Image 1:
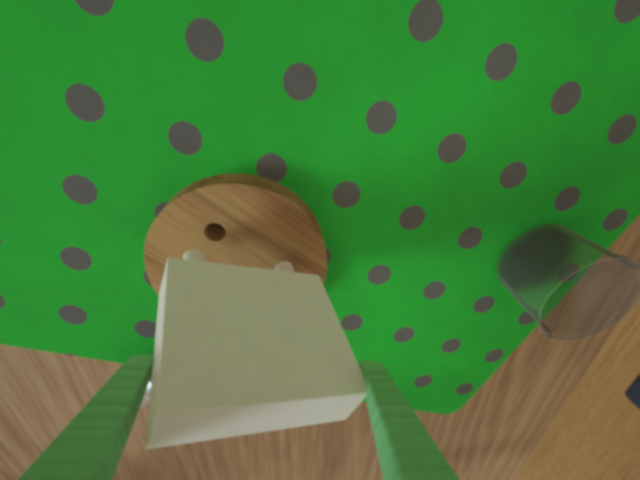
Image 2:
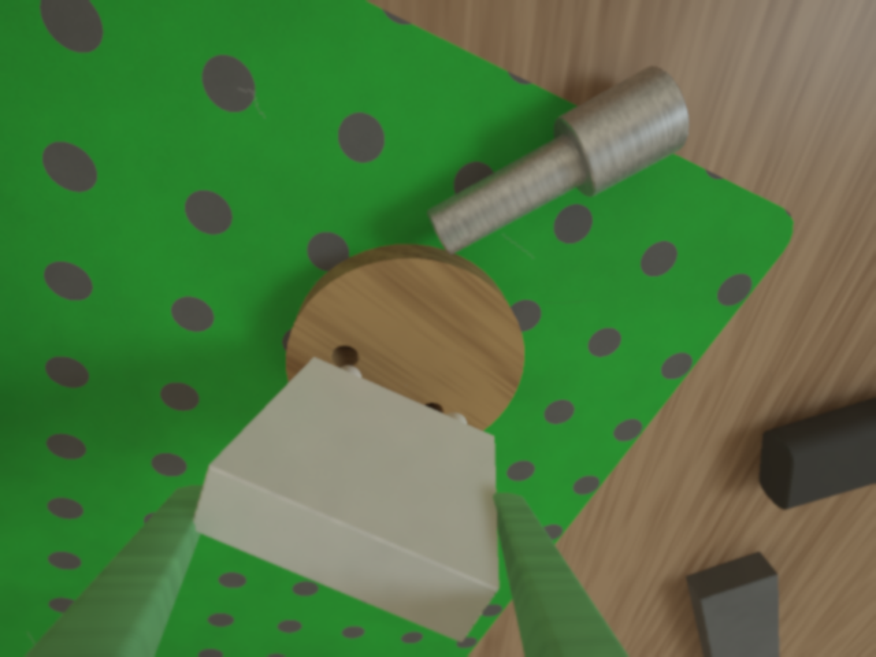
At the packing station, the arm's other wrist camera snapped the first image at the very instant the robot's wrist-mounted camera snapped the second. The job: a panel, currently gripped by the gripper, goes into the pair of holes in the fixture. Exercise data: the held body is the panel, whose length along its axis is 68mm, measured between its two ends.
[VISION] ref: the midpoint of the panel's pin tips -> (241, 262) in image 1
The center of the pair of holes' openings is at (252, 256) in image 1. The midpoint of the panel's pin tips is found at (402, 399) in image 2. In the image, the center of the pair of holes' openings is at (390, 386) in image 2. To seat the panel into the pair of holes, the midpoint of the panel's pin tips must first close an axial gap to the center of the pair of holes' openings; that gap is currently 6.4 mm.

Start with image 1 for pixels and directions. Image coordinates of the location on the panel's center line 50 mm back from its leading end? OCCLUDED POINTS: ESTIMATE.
(261, 362)

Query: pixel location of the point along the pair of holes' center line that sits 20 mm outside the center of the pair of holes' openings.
(248, 282)

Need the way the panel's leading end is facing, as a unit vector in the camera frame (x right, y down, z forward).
[-0.31, -0.61, 0.73]

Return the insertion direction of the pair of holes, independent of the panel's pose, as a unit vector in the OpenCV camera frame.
[-0.10, -0.49, 0.87]

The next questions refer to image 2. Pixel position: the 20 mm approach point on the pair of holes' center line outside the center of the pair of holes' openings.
(390, 423)

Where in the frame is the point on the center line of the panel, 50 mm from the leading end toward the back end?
(364, 498)

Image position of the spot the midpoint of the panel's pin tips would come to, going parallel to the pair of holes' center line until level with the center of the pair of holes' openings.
(401, 388)

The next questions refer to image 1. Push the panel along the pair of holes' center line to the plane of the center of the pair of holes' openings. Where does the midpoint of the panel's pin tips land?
(243, 254)

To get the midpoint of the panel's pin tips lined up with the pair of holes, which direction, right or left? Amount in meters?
Right, 0.0042 m

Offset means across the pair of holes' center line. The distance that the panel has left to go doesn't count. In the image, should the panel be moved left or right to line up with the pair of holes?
Right

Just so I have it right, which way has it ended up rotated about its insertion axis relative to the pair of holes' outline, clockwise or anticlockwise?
Anticlockwise

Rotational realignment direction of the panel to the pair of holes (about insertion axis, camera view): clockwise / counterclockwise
clockwise

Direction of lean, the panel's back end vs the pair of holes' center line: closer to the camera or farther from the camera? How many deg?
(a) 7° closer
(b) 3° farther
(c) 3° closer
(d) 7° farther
d

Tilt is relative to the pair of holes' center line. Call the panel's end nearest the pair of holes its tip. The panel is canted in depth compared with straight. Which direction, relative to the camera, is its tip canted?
Toward the camera

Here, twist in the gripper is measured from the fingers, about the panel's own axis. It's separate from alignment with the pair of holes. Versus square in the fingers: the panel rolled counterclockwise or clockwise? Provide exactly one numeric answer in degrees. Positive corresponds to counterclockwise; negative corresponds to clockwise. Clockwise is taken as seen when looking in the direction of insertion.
-15

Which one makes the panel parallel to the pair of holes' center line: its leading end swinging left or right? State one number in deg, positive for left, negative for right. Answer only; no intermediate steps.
-14

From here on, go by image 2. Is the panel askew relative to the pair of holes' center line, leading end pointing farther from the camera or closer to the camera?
Farther
